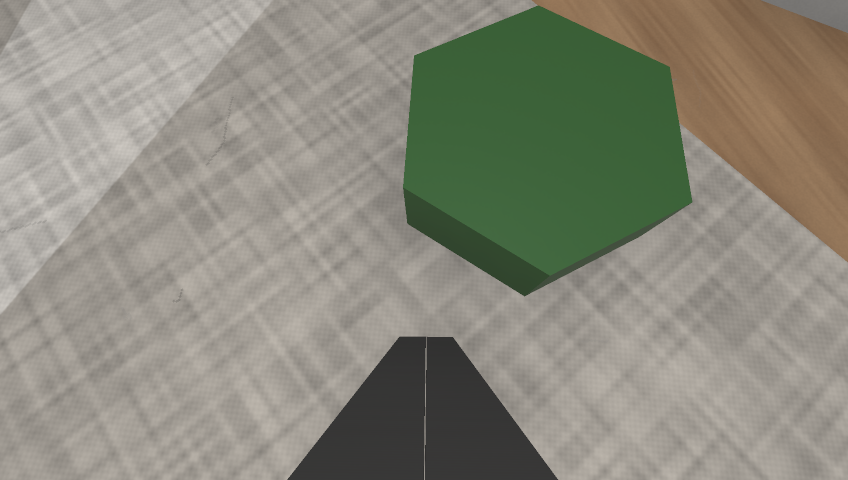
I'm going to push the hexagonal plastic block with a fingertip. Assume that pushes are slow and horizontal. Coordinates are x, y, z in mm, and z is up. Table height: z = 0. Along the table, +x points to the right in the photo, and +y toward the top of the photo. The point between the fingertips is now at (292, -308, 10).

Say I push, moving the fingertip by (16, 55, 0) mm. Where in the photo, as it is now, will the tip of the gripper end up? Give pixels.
(481, 160)

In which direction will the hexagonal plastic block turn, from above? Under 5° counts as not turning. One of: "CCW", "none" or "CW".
CW
